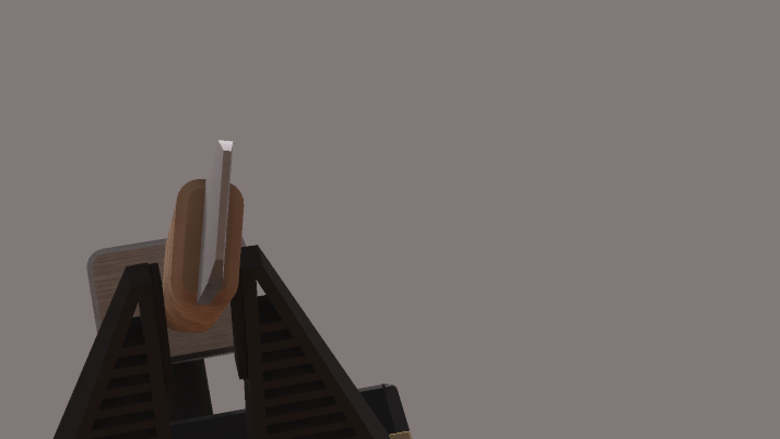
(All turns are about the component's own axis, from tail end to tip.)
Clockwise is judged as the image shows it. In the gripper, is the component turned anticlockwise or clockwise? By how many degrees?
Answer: clockwise, 14°
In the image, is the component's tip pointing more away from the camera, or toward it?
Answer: toward
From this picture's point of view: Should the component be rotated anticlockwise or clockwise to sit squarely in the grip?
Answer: anticlockwise
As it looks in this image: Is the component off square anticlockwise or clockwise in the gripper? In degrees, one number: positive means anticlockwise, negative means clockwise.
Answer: -14
